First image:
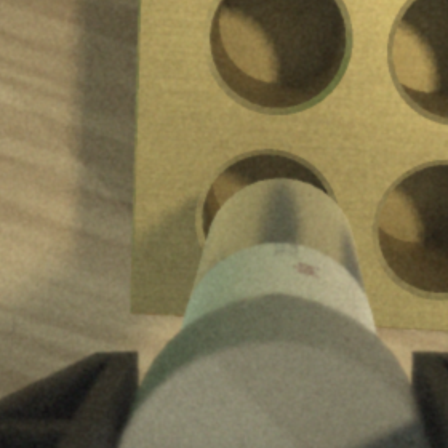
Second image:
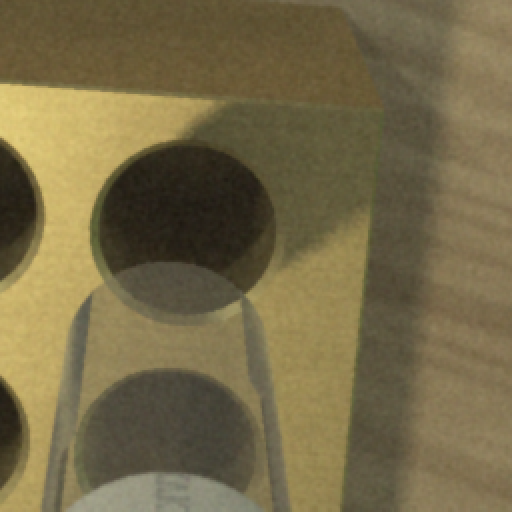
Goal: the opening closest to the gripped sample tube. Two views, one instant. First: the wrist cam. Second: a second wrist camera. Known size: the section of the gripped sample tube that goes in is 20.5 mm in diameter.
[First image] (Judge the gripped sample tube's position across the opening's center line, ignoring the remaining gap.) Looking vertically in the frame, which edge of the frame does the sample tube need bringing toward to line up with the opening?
The bottom edge
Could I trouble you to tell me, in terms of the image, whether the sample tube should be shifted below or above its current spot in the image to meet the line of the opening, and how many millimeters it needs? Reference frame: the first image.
Below, 2.0 mm
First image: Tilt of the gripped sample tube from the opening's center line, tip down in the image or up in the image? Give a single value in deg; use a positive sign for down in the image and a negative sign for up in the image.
+1
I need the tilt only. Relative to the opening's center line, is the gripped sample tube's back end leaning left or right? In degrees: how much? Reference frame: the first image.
left, 1 degree
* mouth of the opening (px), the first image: (267, 221)
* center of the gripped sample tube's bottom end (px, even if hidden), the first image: (280, 250)
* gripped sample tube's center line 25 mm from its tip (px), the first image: (279, 296)
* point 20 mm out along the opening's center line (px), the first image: (266, 249)
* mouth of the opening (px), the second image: (187, 233)
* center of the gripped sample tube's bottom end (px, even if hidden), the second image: (167, 354)
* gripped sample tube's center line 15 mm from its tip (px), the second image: (166, 426)
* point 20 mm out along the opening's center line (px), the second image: (187, 300)
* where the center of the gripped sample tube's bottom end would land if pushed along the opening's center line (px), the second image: (170, 249)
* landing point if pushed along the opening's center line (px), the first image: (279, 208)
